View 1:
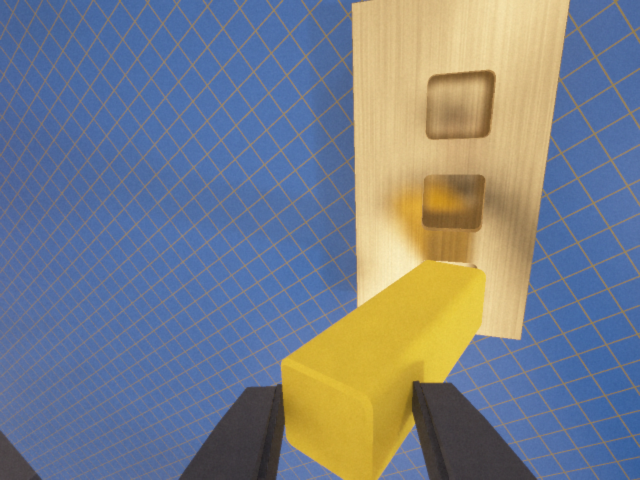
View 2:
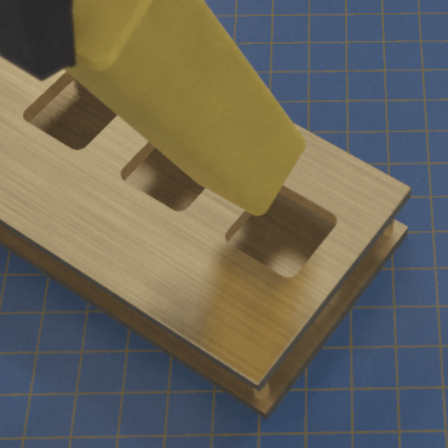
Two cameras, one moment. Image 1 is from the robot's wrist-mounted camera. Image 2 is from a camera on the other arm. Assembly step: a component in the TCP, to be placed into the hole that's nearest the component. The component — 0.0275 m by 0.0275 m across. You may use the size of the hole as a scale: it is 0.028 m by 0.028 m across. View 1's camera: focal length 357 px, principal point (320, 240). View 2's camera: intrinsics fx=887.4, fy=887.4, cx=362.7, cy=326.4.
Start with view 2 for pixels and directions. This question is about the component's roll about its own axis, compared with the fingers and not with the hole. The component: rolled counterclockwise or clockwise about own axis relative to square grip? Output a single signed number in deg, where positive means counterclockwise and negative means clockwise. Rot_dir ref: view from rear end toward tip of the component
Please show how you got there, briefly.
Across its tip, its midline runs from (228, 196) to (272, 125)
Square in the fingers, that would run from (229, 197) to (270, 125)
So it's rolled about 2° clockwise
=> -2
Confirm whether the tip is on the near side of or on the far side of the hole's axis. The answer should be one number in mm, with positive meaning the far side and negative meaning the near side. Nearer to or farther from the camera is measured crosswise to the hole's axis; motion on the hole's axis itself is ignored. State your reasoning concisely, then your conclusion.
View 2: tip at (250, 161), hole at (281, 228)
View 1: tip at (451, 292), hole at (446, 286)
Let g be the gap along the axis, d the offset away from view 2's camera, and s the offset to the right in view 2
s ≈ -6.1 mm
In view 2 it looks 21.1 mm out along the axis: 0.54 g + 0.84 d + 0.02 s = 21.1
In view 1 it looks 2.5 mm out along the axis: 0.42 g - 0.59 d + 0.69 s = 2.5
Solving: g = 27.0 mm, d = 7.9 mm
=> 7.9
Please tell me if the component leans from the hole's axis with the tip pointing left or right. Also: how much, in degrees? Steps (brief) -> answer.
Tip at (250, 161)
50 mm back along its center line: (180, 87)
If it were straight, that would be at (228, 39)
The difference has a component of 54.1 px left
At about 4.07 px/mm, that's 54.1 / 4.07 = 13.3 mm
Its rear end leans asin(13.3 / 50) = 15° that way, so its tip points right
=> 15 degrees right
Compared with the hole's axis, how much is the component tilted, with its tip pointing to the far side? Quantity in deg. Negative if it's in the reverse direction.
12
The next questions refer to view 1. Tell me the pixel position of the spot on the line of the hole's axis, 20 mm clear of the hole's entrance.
(446, 304)
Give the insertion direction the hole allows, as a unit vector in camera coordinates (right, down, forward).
[0.32, -0.31, 0.90]
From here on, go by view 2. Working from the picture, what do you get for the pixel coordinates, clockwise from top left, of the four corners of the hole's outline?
(272, 178), (341, 218), (291, 281), (220, 238)
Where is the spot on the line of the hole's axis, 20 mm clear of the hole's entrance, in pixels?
(276, 193)
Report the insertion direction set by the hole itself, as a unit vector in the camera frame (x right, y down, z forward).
[0.00, 0.44, 0.90]
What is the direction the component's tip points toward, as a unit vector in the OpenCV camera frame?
[0.22, 0.19, 0.96]
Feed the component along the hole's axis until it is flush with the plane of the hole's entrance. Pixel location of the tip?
(259, 211)
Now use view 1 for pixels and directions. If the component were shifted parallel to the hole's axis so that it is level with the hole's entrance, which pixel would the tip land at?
(450, 269)
